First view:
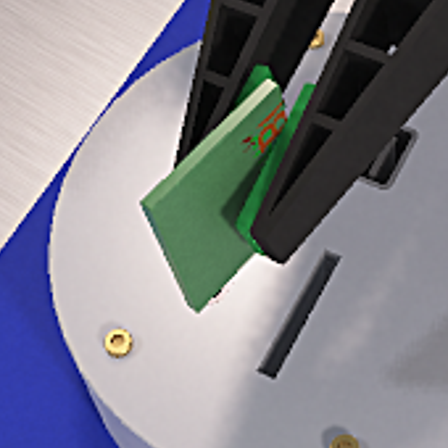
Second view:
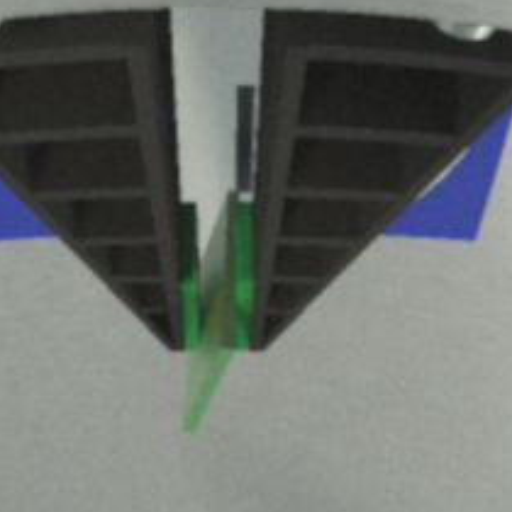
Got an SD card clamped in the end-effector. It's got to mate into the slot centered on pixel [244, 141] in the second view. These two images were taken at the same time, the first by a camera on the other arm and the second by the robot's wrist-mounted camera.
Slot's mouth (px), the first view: (300, 311)
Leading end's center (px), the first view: (247, 253)
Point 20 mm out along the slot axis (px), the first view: (295, 252)
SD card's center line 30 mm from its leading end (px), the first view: (213, 149)
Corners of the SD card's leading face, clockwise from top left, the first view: (295, 194), (305, 202), (198, 314), (188, 306)
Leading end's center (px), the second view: (215, 238)
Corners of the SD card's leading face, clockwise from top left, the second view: (227, 188), (240, 191), (204, 282), (193, 280)
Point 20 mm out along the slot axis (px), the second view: (247, 206)
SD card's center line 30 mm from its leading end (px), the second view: (207, 383)
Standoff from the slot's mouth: 23.1 mm
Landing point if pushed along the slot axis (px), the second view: (215, 160)
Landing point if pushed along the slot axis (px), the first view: (258, 321)
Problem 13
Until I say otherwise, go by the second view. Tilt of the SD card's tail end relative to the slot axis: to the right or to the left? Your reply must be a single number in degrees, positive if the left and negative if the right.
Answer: 2.3
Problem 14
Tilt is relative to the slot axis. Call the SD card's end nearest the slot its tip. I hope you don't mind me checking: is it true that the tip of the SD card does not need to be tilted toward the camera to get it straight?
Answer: Yes
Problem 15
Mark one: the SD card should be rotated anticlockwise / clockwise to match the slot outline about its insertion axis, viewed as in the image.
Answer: anticlockwise
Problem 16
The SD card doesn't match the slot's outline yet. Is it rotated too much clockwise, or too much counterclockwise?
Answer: It's rotated too much clockwise.
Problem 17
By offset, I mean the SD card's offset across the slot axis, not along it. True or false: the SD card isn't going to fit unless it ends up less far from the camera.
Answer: True
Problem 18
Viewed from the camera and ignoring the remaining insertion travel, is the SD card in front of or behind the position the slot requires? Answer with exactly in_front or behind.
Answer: behind
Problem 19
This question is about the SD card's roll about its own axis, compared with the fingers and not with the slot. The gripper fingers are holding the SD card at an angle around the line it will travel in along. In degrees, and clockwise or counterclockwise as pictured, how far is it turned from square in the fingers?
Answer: 14.6 degrees, clockwise
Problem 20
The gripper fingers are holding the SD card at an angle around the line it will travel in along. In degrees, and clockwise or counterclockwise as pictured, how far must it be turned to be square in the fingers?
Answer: 14.6 degrees, counterclockwise
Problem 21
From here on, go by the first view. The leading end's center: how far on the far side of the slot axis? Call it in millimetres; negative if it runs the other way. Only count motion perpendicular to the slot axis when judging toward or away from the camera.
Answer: -0.8
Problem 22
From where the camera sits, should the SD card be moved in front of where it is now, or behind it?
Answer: behind
